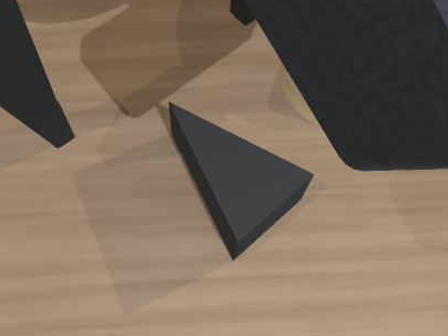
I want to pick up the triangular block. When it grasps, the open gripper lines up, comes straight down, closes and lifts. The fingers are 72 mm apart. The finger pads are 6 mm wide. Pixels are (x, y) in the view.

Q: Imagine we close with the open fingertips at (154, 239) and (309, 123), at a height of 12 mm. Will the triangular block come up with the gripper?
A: Yes.
